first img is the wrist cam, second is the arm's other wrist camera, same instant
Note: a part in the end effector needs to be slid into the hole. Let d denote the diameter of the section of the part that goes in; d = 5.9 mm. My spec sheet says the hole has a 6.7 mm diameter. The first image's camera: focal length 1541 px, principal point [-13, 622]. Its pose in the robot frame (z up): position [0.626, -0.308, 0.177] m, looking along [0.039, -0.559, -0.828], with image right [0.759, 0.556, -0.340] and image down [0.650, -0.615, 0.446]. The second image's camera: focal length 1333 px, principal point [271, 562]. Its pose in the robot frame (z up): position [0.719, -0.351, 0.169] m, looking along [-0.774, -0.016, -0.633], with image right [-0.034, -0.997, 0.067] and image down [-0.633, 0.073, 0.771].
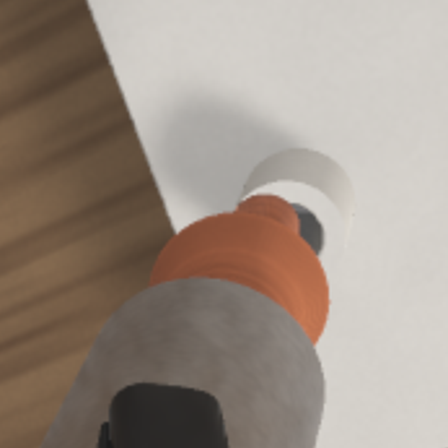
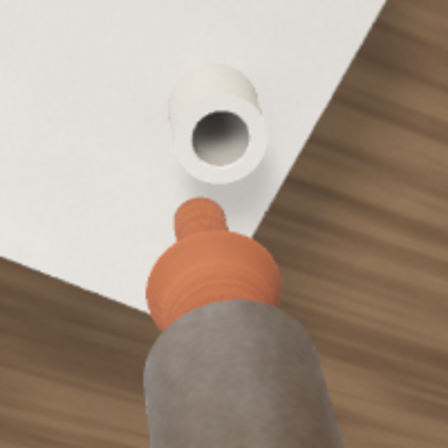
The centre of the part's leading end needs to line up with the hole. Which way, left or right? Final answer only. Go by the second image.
right

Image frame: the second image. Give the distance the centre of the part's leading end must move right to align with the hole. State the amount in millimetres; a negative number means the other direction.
4.5

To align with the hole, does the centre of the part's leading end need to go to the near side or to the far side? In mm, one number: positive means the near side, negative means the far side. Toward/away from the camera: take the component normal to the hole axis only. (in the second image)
3.3

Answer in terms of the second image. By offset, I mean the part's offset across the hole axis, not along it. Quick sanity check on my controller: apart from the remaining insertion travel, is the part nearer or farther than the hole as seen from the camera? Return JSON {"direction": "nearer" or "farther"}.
{"direction": "farther"}

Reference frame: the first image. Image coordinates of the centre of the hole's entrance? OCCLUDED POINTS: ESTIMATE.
[286, 238]

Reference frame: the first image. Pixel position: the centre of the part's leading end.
[265, 225]

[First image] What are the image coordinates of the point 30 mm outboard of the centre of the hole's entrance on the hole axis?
[235, 386]

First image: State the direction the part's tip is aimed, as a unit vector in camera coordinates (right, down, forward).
[0.28, -0.58, 0.77]

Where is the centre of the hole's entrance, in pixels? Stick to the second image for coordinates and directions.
[221, 139]

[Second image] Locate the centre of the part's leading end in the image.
[199, 220]

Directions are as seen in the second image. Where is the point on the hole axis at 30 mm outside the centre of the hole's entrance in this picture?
[255, 273]

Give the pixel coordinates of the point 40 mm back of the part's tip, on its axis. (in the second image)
[244, 437]

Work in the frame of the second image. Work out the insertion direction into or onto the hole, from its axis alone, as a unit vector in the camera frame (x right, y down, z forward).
[-0.14, -0.67, 0.73]

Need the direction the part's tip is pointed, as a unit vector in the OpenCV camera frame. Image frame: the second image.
[-0.14, -0.67, 0.73]

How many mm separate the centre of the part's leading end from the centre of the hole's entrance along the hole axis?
11.0 mm

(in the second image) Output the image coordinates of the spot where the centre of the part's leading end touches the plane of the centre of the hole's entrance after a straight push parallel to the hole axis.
[189, 174]

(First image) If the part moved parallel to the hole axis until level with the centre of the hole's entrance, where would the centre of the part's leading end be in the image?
[282, 179]
